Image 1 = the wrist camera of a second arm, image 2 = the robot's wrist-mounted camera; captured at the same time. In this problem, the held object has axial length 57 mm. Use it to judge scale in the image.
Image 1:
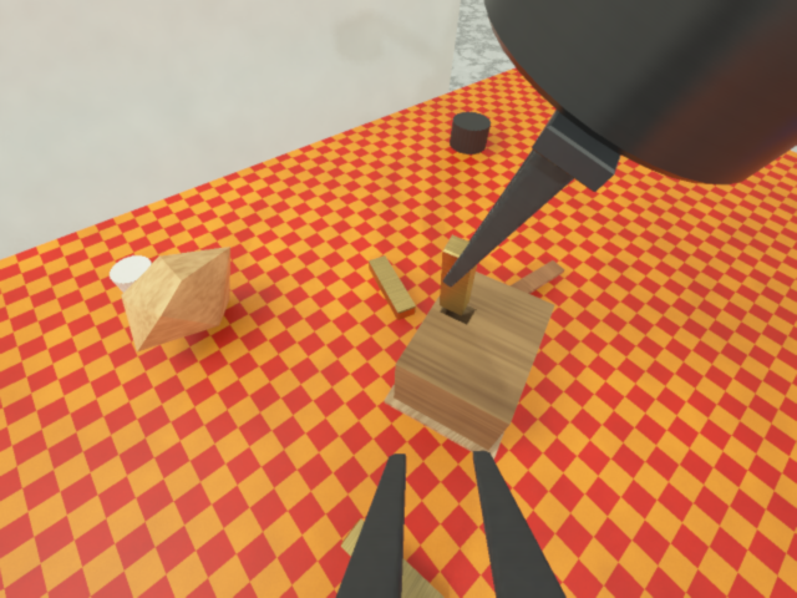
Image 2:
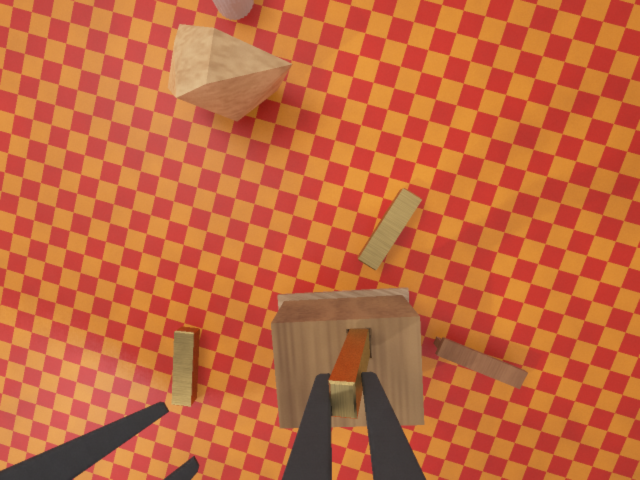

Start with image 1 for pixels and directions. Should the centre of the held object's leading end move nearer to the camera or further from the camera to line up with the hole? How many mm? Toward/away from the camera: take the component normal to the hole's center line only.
Nearer, 1 mm

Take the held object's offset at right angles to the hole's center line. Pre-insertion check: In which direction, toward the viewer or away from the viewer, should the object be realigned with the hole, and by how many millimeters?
Toward the viewer, 1 mm

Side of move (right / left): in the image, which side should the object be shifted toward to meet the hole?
Right

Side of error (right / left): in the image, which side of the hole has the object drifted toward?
Left

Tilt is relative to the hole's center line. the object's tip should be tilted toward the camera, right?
yes

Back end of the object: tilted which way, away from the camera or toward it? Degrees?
Toward the camera, 11°

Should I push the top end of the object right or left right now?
Right

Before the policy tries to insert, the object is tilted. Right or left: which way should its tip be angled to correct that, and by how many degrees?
Left, 3 degrees
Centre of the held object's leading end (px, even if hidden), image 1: (454, 304)
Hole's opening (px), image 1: (458, 310)
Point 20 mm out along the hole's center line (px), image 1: (464, 289)
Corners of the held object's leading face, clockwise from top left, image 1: (447, 294), (467, 302), (461, 314), (441, 305)
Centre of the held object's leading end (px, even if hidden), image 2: (360, 340)
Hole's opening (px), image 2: (359, 344)
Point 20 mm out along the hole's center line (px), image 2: (362, 360)
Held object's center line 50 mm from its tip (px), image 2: (345, 390)
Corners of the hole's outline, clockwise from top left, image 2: (347, 329), (370, 328), (372, 358), (349, 359)
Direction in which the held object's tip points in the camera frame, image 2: [0.25, -0.10, 0.96]
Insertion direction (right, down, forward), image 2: [0.06, -0.09, 0.99]
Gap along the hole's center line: 3 mm
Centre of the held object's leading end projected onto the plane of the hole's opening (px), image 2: (359, 338)
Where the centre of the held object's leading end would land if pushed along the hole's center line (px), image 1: (453, 307)

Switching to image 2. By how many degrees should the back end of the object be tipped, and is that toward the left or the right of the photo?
11°, toward the right.

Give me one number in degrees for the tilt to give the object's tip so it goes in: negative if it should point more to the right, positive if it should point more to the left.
+11°
